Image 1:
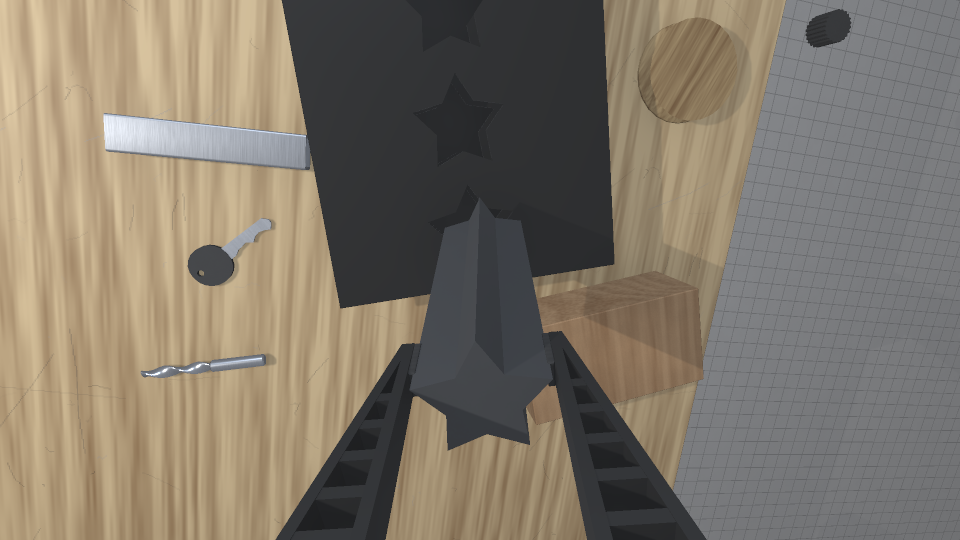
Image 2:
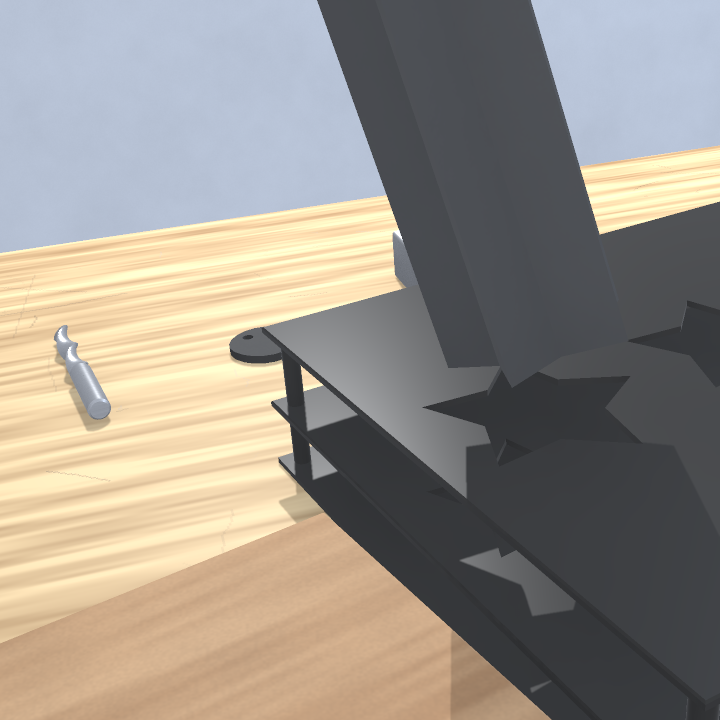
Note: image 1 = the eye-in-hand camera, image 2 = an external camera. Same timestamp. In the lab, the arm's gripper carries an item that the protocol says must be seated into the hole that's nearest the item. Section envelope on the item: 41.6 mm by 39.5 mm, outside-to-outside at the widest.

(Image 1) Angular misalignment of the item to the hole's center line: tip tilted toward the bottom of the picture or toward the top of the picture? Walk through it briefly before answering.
Tip at [483, 235]
50 mm back along its center line: [483, 275]
If it were straight, that would be at [506, 252]
The difference has a component of 22.8 px toward the bottom of the picture
At about 2.15 px/mm, that's 22.8 / 2.15 = 10.6 mm
Its back end leans asin(10.6 / 50) = 12° that way, so its tip points toward the top of the picture
So: Up
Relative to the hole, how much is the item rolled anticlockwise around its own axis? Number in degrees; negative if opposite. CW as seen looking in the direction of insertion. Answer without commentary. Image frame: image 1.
1
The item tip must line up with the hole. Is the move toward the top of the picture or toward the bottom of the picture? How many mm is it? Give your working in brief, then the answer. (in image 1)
Tip at [483, 235], hole at [472, 230]
Gap along the axis ≈ 17.9 mm
Pushed straight in, it lands at [477, 231]
Its miss has a component of 0.8 px toward the bottom of the picture
Scale that way ≈ 1.69 px/mm
Offset = 0.8 / 1.69 = 0.5 mm
So: Up, 0.5 mm
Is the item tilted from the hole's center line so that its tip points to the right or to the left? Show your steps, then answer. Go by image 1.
Tip at [483, 235]
50 mm back along its center line: [483, 275]
If it were straight, that would be at [506, 252]
The difference has a component of 21.3 px to the left
At about 2.15 px/mm, that's 21.3 / 2.15 = 9.9 mm
Its back end leans asin(9.9 / 50) = 11° that way, so its tip points to the right
So: Right
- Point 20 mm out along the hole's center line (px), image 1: [479, 235]
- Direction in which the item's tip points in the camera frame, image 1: [0.01, -0.42, 0.91]
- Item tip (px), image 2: [543, 341]
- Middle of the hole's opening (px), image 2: [538, 407]
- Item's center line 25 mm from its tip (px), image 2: [509, 236]
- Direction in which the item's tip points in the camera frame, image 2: [0.34, 0.89, 0.31]
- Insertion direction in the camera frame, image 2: [0.08, 0.90, 0.44]
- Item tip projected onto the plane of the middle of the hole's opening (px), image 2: [543, 413]
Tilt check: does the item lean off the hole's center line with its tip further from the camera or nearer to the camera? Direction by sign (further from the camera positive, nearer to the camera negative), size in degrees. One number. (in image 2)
-4
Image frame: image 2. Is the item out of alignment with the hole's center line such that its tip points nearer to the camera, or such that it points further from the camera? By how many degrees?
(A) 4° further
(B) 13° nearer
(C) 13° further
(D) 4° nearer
D
